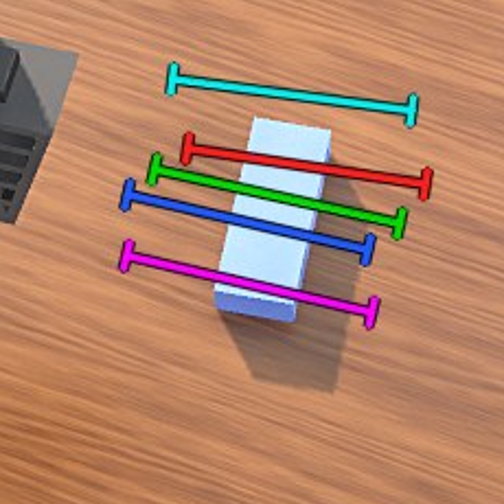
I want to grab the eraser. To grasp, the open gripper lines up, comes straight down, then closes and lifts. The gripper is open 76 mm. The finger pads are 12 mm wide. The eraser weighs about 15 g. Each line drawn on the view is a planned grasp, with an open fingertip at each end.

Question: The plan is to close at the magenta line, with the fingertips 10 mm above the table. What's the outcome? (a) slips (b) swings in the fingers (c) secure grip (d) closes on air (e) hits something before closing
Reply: c
